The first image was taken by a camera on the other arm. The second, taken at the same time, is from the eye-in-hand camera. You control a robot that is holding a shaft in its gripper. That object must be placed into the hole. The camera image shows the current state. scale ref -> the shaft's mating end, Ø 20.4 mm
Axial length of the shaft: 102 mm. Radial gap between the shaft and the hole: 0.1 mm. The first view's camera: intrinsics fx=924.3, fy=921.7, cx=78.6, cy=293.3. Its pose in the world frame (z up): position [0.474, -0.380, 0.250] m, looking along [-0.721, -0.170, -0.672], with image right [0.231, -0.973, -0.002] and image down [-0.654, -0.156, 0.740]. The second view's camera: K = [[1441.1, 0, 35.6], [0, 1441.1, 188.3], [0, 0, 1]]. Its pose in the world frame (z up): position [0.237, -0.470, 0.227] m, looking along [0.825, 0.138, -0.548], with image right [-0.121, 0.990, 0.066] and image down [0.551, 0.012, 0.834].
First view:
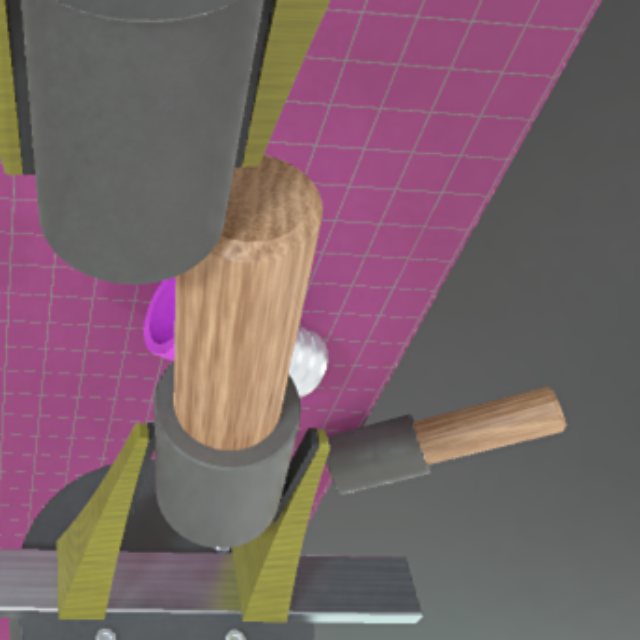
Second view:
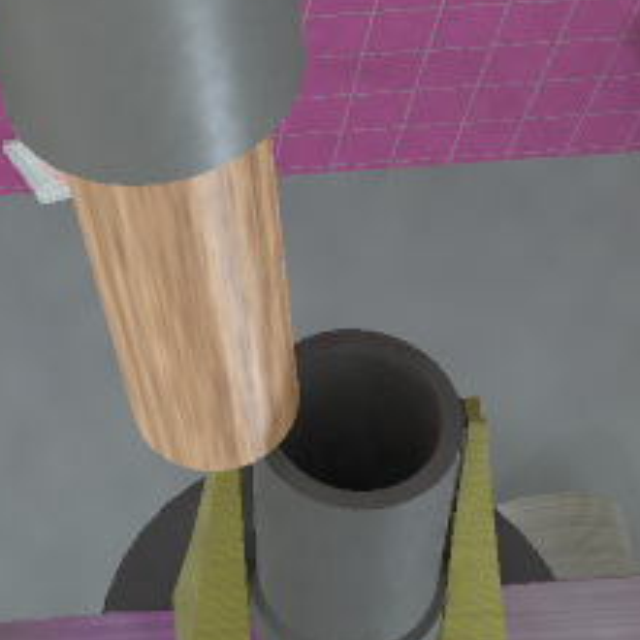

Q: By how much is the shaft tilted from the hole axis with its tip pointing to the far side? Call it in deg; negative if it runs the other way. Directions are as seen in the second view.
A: 1
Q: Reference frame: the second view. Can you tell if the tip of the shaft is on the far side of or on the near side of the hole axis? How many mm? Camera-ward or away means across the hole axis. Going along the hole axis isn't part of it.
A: 0 mm
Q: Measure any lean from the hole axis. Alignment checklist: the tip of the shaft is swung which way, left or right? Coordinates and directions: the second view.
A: right
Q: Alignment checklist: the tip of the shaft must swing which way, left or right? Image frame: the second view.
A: left
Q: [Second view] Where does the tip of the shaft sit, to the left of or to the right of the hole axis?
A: left
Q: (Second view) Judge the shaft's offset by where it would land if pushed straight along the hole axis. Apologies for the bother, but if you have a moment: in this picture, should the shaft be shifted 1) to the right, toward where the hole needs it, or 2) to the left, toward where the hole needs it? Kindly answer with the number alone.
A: 1
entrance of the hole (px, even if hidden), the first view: [131, 209]
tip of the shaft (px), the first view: [249, 196]
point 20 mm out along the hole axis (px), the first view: [127, 292]
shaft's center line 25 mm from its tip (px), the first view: [238, 298]
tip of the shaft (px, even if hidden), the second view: [216, 405]
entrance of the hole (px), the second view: [355, 415]
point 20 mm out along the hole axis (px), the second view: [361, 322]
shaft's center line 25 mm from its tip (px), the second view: [193, 289]
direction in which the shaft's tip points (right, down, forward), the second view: [0.19, 0.63, 0.75]
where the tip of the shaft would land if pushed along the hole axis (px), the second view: [216, 409]
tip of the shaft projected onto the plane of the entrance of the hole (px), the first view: [250, 191]
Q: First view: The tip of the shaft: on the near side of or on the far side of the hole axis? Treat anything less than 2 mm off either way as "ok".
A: far side
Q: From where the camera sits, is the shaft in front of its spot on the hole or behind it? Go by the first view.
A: behind
